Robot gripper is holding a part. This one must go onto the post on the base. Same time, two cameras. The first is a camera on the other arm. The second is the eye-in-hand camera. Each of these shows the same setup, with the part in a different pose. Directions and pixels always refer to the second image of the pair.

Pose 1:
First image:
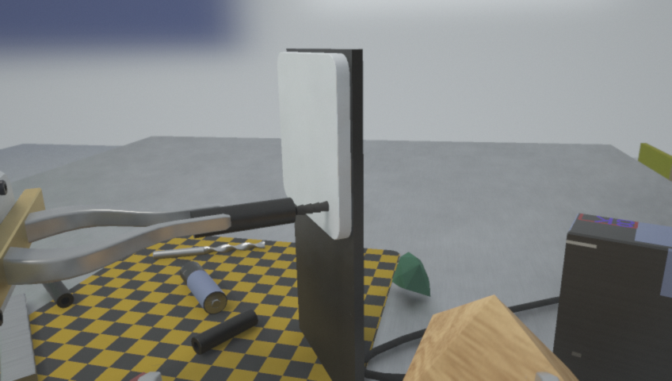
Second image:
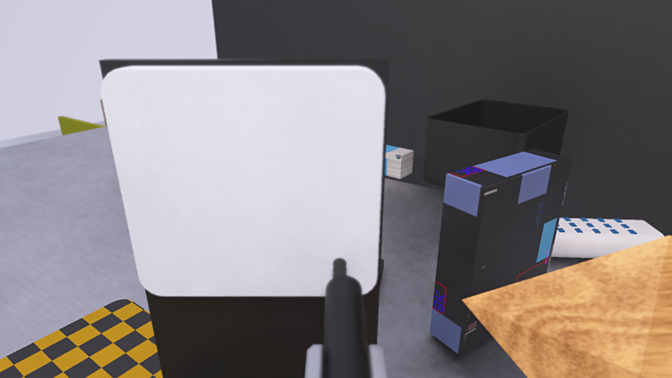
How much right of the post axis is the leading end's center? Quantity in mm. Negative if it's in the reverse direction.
1.0
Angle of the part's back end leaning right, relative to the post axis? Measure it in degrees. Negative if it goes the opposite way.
0
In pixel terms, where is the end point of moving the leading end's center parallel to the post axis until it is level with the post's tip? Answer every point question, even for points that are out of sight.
(343, 286)

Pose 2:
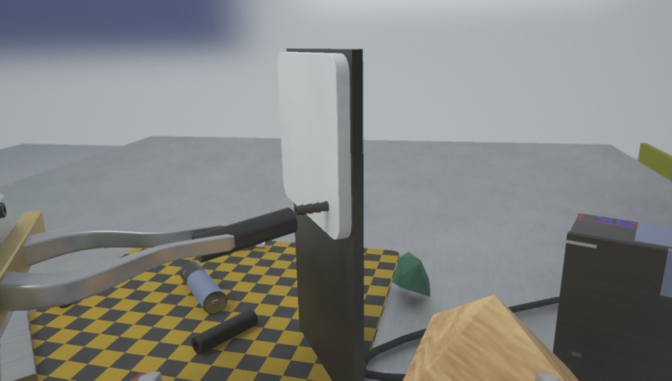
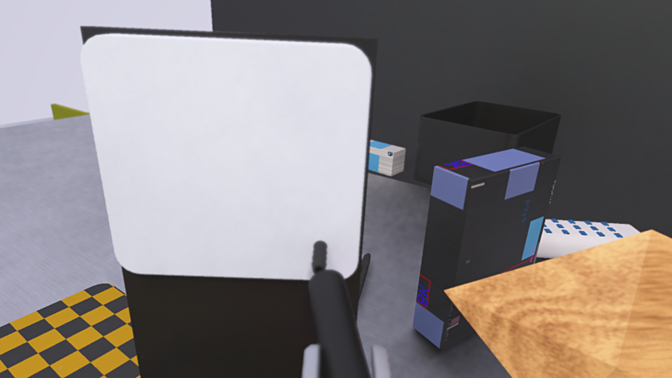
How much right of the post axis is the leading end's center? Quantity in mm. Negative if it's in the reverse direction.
2.2
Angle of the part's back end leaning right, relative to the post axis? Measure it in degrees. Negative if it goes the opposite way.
9
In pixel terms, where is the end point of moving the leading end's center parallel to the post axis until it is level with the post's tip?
(326, 278)

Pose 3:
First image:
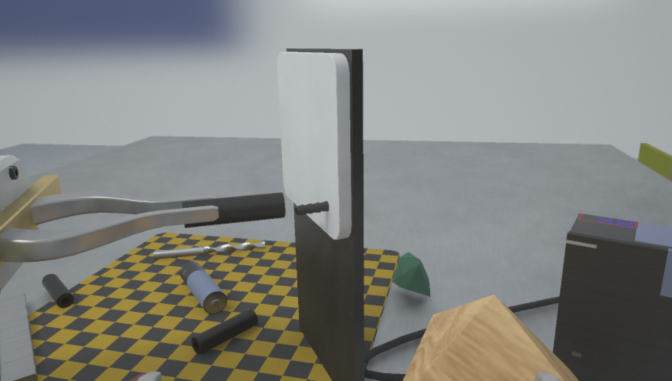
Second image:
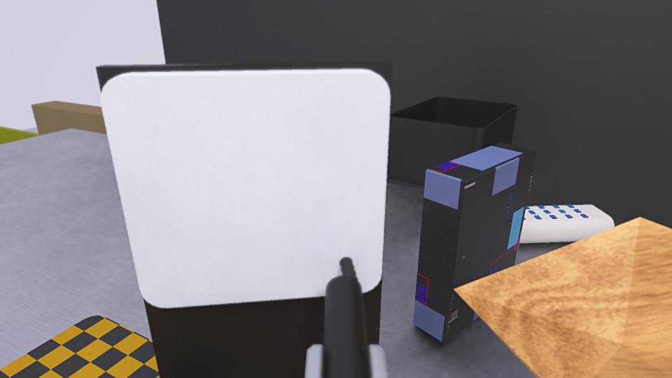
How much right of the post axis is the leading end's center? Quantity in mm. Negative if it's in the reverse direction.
-2.5
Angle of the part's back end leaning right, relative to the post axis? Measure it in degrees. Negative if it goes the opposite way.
-7
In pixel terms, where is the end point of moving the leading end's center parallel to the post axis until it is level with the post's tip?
(341, 281)

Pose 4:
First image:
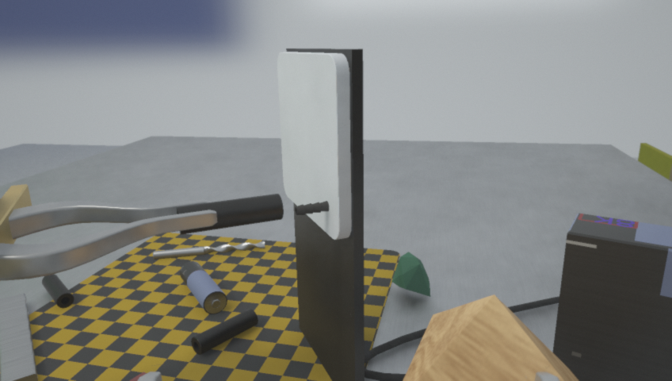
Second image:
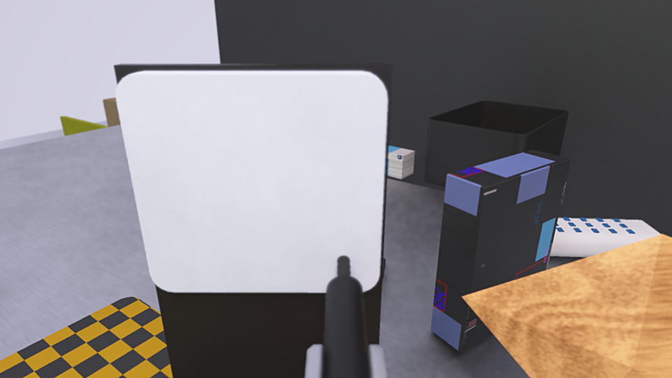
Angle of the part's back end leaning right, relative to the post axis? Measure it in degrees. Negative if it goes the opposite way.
0
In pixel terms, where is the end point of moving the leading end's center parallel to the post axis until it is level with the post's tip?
(344, 277)

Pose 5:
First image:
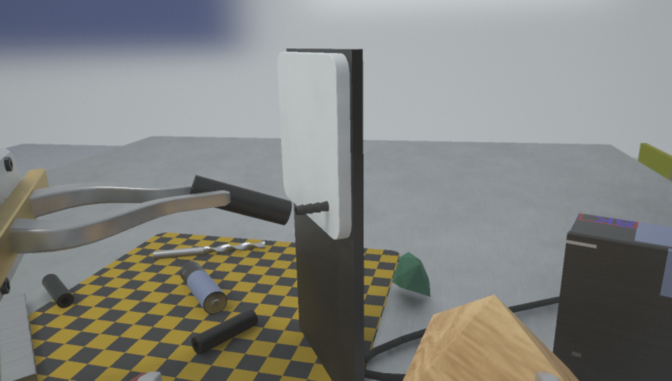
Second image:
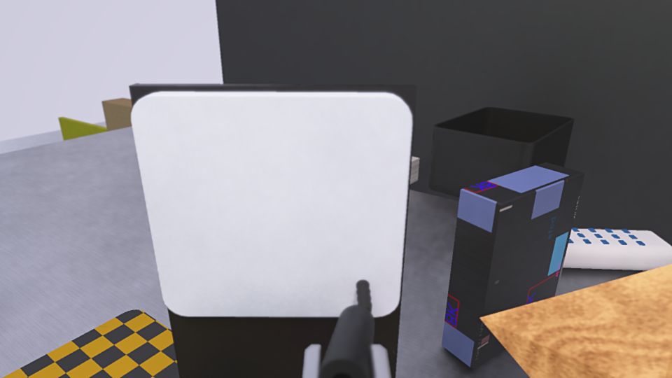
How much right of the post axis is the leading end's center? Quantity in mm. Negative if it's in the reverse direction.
-2.6
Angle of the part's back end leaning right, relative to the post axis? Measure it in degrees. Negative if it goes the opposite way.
-5
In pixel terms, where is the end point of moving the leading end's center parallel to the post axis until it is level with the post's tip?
(356, 316)

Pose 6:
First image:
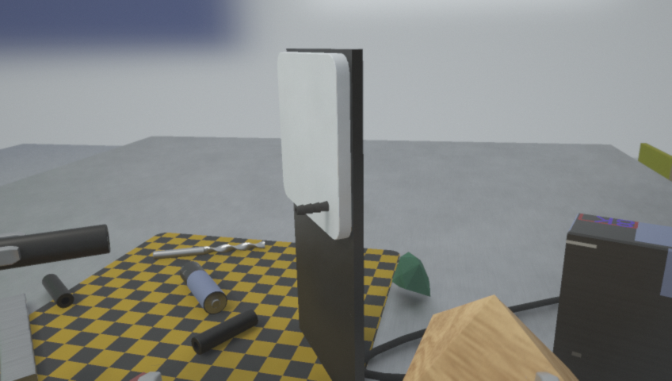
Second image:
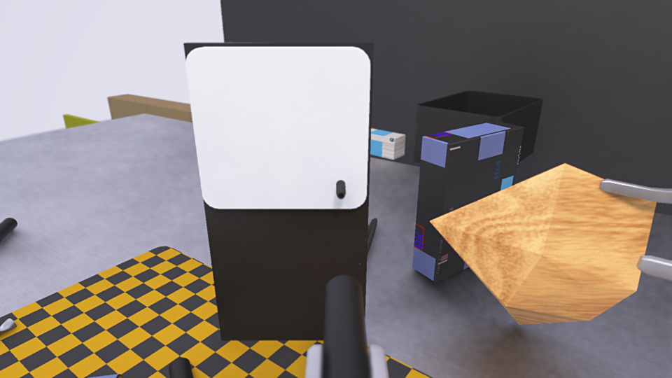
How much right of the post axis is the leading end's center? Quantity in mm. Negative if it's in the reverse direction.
0.0
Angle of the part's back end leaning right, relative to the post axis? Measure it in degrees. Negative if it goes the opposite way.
0
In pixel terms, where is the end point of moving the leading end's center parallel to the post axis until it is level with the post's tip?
(341, 195)
